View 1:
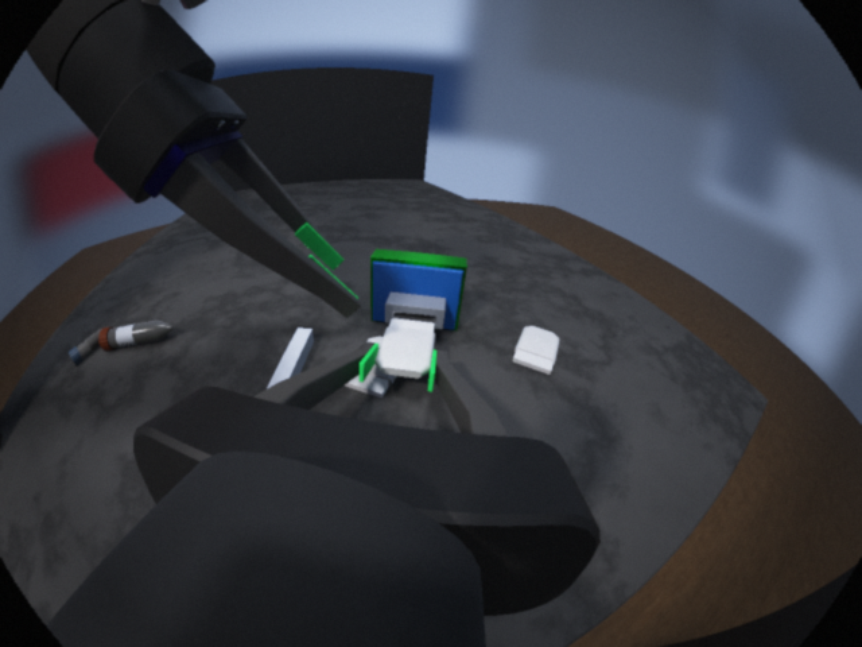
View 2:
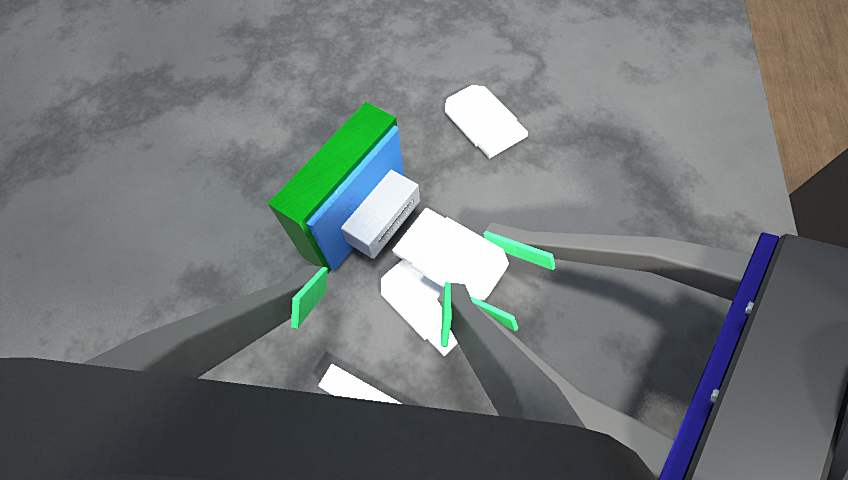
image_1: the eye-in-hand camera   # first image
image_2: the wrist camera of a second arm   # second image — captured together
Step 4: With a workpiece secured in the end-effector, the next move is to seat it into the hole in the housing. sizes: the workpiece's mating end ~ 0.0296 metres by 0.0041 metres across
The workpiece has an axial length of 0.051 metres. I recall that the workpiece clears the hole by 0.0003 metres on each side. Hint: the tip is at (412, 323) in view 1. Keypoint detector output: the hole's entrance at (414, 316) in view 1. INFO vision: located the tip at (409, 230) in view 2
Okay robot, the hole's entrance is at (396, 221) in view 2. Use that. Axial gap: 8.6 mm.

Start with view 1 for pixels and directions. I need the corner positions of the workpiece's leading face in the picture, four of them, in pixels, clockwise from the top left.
(391, 318), (434, 323), (433, 328), (391, 323)
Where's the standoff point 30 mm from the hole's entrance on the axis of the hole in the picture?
(408, 341)
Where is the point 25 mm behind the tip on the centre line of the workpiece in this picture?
(407, 344)
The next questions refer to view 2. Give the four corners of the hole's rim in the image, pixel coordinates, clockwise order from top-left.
(412, 198), (413, 203), (379, 245), (377, 241)
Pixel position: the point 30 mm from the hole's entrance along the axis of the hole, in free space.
(444, 251)
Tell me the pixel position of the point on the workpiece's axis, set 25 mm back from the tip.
(451, 254)
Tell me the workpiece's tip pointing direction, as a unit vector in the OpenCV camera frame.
[-0.82, -0.49, 0.29]
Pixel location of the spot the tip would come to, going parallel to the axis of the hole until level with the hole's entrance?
(396, 221)
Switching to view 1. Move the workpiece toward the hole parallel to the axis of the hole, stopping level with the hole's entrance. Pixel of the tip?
(414, 316)
